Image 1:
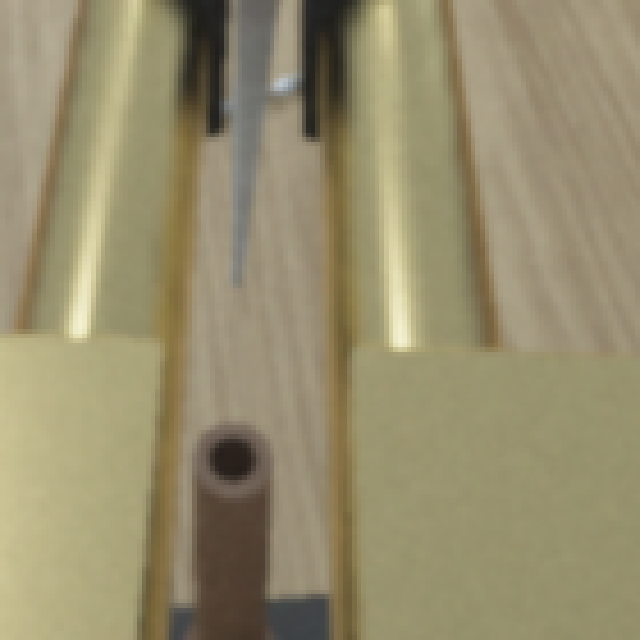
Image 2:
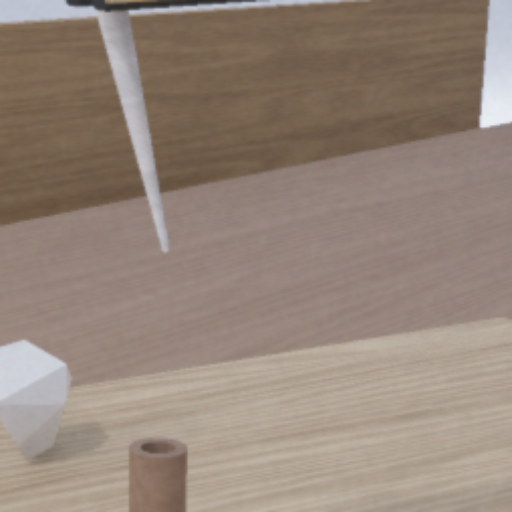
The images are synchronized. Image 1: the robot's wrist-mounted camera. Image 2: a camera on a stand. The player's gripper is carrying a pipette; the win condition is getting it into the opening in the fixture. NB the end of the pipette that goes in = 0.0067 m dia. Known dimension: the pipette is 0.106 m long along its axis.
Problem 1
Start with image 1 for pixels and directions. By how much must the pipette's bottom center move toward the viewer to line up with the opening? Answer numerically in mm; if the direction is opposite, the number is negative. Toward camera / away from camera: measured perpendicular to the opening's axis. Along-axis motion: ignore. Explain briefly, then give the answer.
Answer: Image 1: bottom at [236, 285], opening at [232, 459]
Image 2: bottom at [166, 250], opening at [158, 447]
Let g be the gap along the axis, d the offset away from image 1's camera, and s the offset to the right in image 1
s ≈ 0.1 mm
In image 1 it looks 20.8 mm out along the axis: 0.53 g + 0.85 d = 20.8
In image 2 it looks 38.8 mm out along the axis: 0.94 g - 0.13 d + 0.31 s = 38.8
Solving: g = 41.1 mm, d = -1.1 mm
So: -1.1
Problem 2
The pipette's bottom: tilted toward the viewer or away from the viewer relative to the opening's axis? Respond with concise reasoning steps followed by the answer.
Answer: If it were straight, the pipette would be seen about 38° from end-on
It's seen about 51° from end-on
Its rear end leans 51 - 38 = 13° away from the viewer, so its bottom points toward the viewer
So: toward
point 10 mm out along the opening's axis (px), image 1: [233, 418]
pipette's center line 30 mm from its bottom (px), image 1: [251, 87]
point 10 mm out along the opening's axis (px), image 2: [158, 401]
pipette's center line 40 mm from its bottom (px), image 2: [121, 50]
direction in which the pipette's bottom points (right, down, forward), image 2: [0.23, 0.92, 0.32]
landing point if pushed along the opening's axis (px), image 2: [163, 446]
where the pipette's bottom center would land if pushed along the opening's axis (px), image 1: [233, 467]
